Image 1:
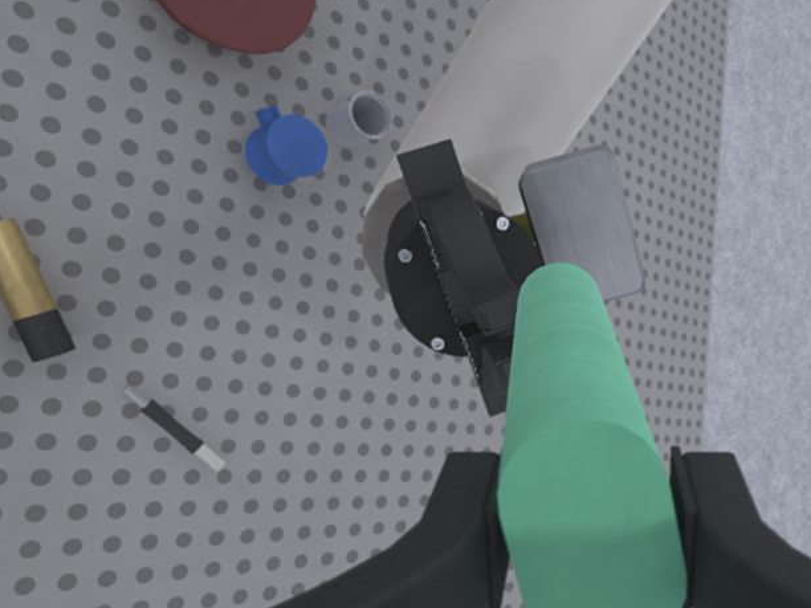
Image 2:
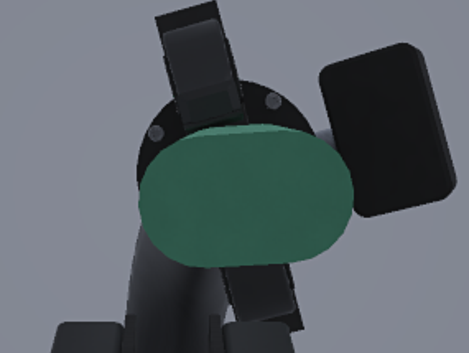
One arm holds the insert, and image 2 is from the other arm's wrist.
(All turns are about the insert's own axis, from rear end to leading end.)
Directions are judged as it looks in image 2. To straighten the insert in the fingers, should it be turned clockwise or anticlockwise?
anticlockwise

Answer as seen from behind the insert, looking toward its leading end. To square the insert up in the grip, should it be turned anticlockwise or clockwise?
clockwise

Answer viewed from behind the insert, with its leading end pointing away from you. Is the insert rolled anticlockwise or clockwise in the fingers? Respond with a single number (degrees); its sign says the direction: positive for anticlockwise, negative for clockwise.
11

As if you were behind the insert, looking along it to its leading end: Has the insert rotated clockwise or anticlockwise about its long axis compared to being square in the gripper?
anticlockwise

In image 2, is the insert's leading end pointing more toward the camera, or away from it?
toward
